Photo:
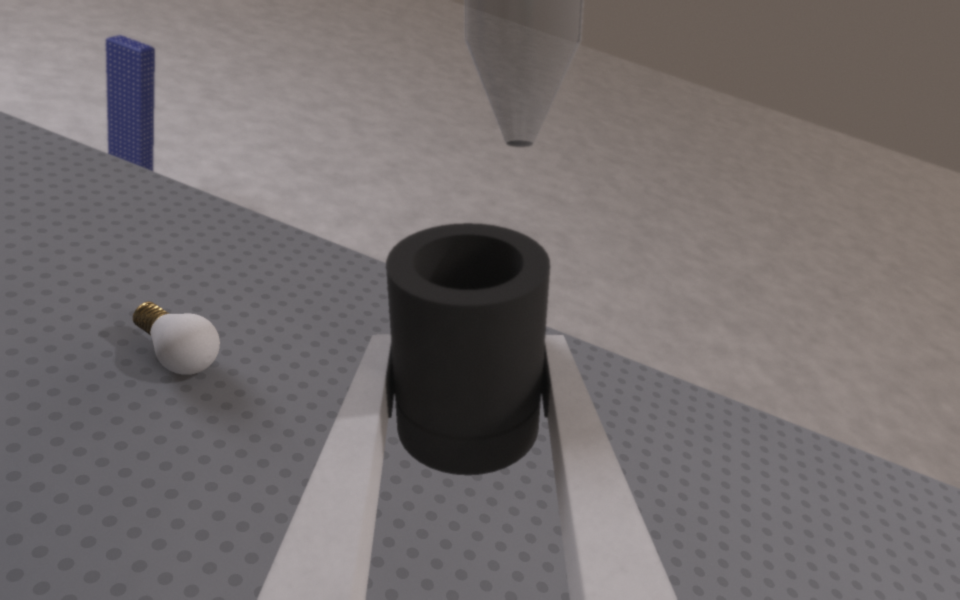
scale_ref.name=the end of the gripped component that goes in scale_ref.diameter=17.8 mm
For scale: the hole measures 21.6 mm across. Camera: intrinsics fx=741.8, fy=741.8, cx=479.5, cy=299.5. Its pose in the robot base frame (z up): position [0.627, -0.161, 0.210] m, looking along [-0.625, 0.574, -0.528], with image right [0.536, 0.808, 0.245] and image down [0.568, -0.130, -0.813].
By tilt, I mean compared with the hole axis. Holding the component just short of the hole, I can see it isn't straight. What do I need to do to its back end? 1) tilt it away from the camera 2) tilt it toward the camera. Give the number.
2
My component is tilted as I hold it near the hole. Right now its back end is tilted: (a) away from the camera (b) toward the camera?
a
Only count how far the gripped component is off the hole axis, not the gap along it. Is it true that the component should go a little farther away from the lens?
Yes
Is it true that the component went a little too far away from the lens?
No
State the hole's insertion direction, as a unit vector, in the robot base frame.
[0.13, 0.20, -0.97]
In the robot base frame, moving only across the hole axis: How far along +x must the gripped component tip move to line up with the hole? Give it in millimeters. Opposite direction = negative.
-13.4
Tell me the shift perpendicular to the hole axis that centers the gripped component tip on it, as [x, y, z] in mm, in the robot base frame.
[-13.4, -0.9, -2.0]
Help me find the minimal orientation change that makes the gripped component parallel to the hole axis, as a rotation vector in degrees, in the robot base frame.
[4, 7, 2]
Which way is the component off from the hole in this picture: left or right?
right
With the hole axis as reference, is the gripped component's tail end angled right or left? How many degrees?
0°
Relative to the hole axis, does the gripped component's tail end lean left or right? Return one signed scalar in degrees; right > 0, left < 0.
0
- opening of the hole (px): (468, 260)
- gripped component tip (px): (519, 143)
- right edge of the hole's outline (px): (523, 261)
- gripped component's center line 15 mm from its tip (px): (522, 46)
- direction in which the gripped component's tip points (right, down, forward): [-0.01, 0.91, 0.42]
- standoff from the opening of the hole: 28.0 mm
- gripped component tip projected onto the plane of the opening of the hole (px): (513, 290)
